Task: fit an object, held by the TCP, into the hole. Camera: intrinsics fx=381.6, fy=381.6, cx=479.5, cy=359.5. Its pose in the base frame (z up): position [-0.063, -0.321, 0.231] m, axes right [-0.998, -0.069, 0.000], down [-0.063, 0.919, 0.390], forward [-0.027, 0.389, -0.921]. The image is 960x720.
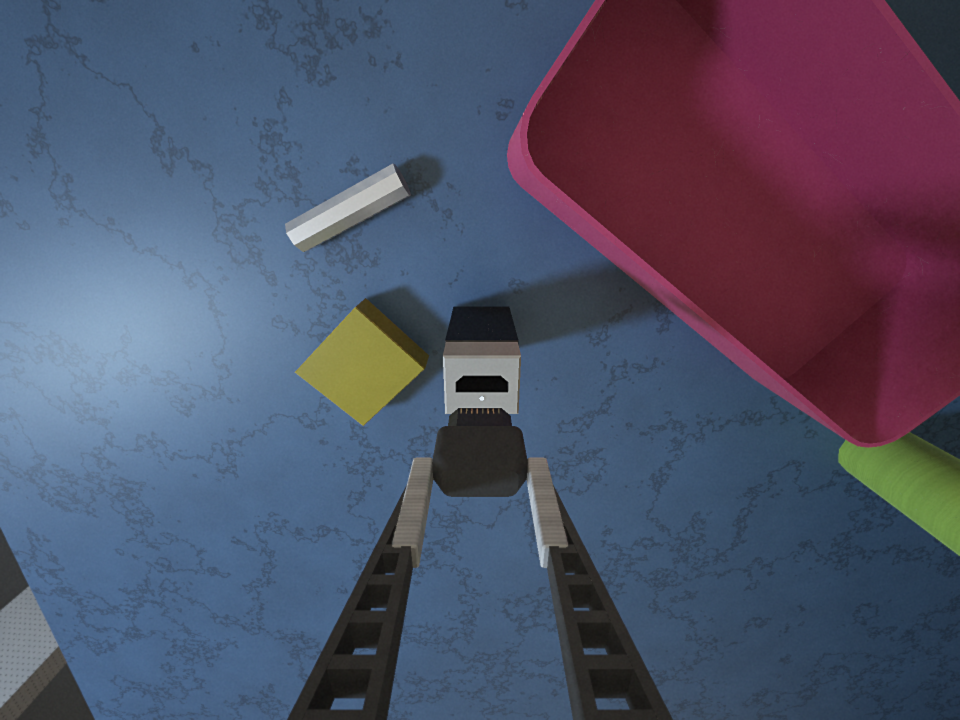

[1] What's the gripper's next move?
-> Move the object 0.9 mm right and 0.8 mm away from the camera. Then slide it straight in.
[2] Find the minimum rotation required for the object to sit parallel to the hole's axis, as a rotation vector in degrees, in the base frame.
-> [0, 0, 0]
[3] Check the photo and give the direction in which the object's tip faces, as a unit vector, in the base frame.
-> [0.00, 0.00, -1.00]
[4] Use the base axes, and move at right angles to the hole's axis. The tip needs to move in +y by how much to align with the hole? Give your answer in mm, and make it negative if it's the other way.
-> +0.7
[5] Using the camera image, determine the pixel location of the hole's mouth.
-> (482, 384)
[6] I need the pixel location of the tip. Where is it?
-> (480, 416)
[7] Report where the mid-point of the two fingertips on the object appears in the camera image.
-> (480, 466)
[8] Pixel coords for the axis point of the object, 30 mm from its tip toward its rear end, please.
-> (480, 470)
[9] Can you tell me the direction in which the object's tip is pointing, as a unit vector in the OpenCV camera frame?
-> [0.00, -0.39, 0.92]
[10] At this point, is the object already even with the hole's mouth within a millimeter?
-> no
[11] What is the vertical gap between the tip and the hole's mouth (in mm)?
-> 28.6 mm
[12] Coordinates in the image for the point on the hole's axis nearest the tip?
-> (482, 418)
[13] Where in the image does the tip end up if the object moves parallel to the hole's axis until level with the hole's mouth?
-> (480, 382)
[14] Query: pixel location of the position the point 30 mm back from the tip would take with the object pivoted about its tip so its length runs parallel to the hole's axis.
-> (480, 470)
